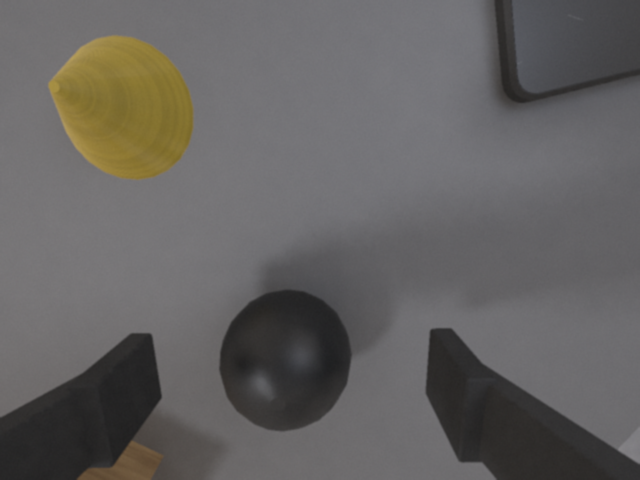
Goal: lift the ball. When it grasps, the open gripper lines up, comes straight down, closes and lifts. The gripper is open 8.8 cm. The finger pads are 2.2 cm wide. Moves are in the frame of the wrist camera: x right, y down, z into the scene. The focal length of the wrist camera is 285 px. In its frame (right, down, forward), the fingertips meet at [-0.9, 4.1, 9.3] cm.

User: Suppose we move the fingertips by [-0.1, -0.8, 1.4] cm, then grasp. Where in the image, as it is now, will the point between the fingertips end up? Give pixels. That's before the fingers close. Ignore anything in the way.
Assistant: [294, 326]

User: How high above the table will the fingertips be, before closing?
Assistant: 3.1 cm

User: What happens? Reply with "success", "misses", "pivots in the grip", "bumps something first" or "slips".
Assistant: success
